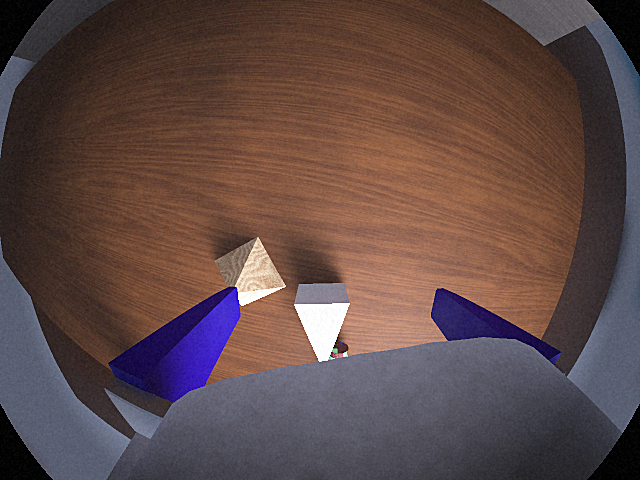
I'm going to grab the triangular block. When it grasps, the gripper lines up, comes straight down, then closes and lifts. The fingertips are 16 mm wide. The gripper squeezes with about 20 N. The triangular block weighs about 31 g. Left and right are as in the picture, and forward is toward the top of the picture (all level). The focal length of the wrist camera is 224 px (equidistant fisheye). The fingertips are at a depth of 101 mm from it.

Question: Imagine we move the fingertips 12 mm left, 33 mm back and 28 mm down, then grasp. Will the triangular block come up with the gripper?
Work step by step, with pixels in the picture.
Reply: Open fingertips: (242, 325) and (388, 328)
Their height above the table: 37 mm
Way in: clear.
Between the pads: nothing. They close 3 mm short of it.
Answer: No.
